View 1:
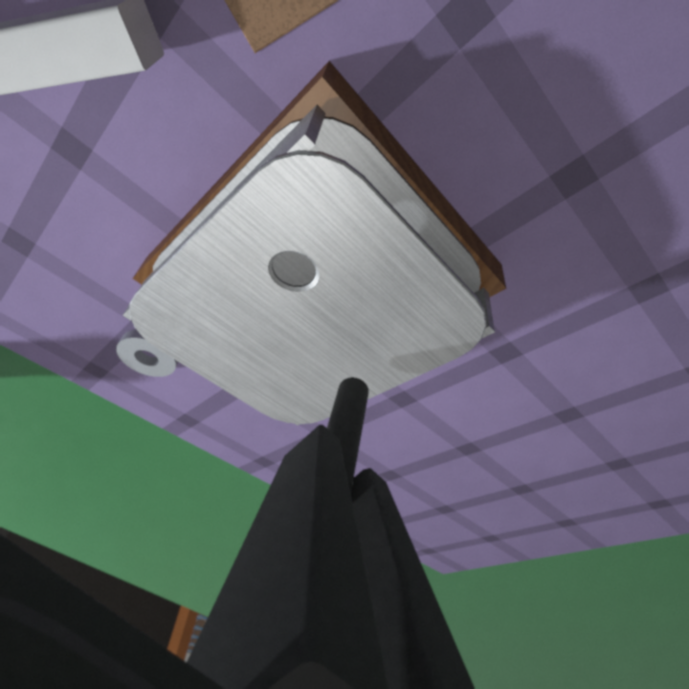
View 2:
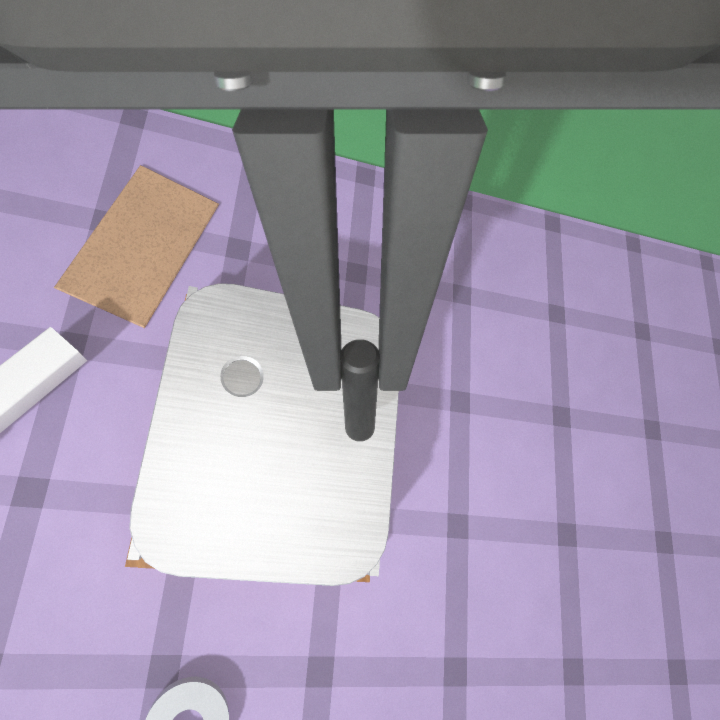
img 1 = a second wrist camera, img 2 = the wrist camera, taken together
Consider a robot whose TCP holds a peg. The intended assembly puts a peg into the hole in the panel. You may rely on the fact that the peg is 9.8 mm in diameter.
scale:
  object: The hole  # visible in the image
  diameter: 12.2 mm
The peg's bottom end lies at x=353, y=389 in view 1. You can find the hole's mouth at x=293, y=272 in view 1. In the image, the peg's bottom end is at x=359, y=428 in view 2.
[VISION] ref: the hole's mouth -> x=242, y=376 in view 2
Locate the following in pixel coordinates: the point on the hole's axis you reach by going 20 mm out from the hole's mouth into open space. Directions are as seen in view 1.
x=278, y=323
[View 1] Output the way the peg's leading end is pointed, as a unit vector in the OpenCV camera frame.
[0.14, -0.43, 0.89]
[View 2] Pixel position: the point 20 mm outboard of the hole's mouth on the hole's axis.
x=244, y=360
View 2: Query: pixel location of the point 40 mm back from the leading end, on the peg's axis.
x=359, y=369
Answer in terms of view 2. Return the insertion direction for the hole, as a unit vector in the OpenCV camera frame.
[-0.27, 0.27, 0.93]
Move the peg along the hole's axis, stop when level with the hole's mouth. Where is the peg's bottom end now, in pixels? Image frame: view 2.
x=353, y=432
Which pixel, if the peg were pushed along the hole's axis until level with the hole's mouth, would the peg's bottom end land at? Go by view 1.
x=356, y=367
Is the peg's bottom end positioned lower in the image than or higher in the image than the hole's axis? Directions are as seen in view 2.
Lower
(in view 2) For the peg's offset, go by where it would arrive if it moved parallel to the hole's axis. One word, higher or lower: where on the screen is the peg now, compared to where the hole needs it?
lower
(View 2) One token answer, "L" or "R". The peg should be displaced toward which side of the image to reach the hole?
L
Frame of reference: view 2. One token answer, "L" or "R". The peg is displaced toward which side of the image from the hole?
R
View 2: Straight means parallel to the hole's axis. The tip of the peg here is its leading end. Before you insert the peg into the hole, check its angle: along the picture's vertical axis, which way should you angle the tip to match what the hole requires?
Up
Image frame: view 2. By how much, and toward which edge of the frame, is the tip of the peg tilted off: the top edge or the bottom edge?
14° toward the bottom edge
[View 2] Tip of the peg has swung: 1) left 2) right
2
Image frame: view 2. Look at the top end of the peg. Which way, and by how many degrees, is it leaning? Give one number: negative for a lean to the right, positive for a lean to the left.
+15°
